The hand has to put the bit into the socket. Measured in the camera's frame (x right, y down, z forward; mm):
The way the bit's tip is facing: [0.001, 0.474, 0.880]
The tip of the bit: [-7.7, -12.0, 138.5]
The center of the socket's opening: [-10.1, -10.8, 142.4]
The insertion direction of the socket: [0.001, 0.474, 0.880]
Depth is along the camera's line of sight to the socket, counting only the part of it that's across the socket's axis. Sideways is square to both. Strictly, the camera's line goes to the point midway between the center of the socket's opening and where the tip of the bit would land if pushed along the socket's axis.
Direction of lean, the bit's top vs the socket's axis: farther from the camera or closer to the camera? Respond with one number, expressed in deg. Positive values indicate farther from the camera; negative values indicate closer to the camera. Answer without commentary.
0
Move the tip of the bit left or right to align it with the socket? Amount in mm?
Left, 2.3 mm
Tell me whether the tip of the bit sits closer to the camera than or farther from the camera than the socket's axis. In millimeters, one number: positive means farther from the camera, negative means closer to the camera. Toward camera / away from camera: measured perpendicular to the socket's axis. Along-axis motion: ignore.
-1.1
